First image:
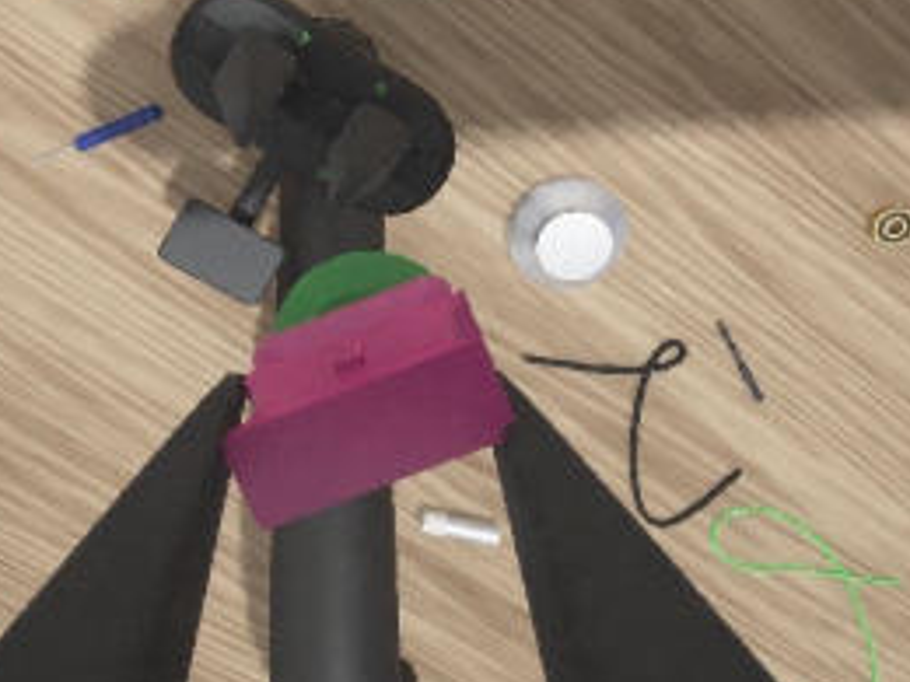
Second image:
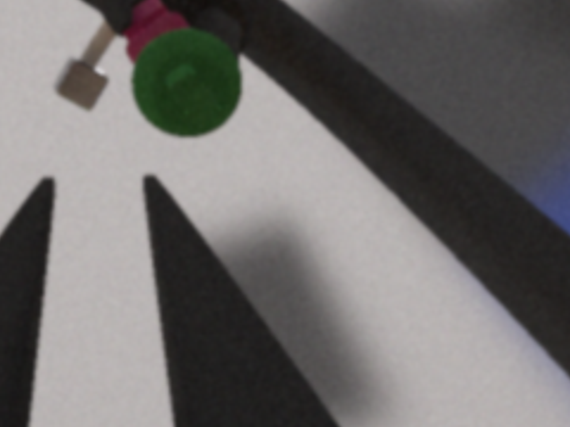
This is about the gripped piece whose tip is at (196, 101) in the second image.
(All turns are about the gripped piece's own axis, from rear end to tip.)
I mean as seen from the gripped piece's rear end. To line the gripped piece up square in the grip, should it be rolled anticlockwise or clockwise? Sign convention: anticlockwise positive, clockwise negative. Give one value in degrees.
-22
